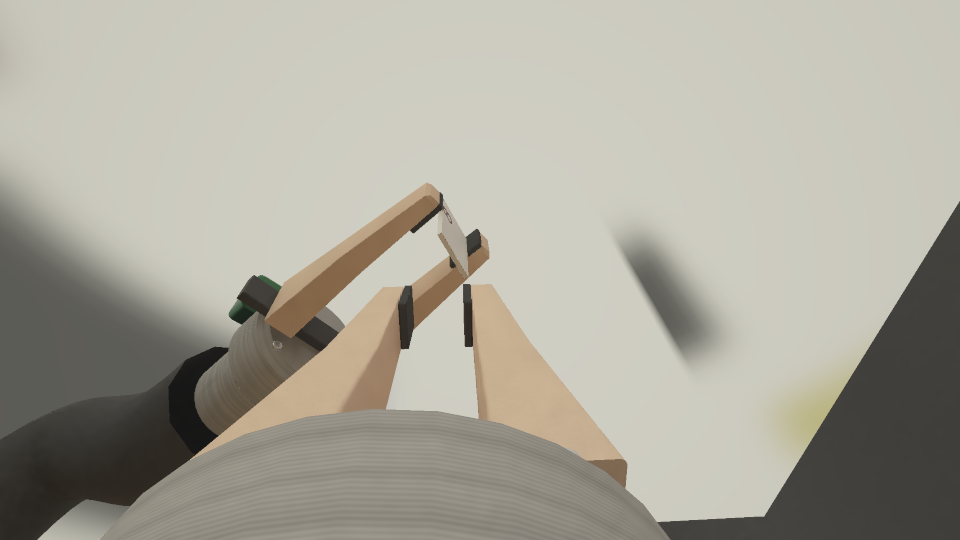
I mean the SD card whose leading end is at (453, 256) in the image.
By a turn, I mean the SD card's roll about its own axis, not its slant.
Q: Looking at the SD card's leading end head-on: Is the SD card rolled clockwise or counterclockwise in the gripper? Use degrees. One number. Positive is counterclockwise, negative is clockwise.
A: -16
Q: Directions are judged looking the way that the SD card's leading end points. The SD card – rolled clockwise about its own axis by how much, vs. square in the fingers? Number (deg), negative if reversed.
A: -16
